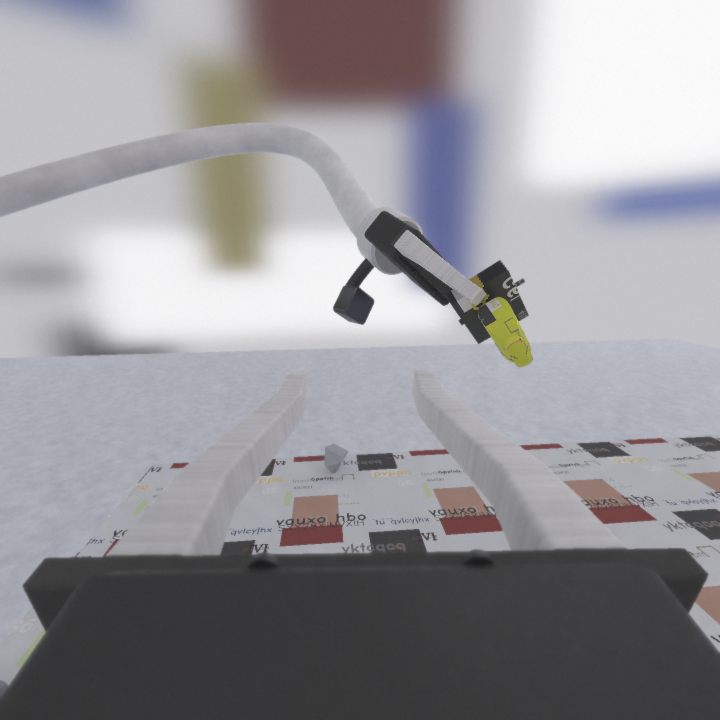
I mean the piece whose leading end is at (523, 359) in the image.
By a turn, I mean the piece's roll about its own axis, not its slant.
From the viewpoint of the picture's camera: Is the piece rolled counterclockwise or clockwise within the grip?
Clockwise
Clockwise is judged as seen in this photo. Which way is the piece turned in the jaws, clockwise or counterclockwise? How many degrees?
Clockwise, 7°
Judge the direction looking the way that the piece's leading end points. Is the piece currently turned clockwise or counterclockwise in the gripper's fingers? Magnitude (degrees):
Counterclockwise, 7°
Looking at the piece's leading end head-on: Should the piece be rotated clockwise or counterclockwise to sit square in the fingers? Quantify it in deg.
Counterclockwise, 7°
